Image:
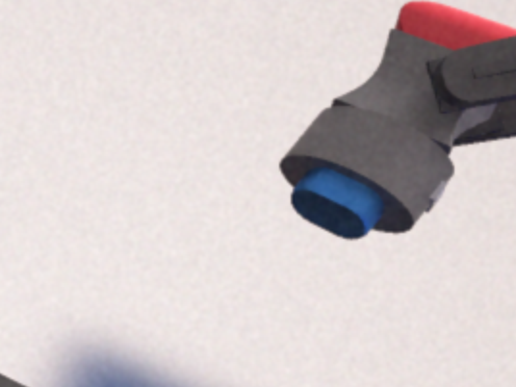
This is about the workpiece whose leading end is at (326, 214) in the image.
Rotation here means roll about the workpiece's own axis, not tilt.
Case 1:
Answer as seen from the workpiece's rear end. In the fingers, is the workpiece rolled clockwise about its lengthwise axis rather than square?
Yes
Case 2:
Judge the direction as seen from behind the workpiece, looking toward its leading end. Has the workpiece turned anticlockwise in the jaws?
No
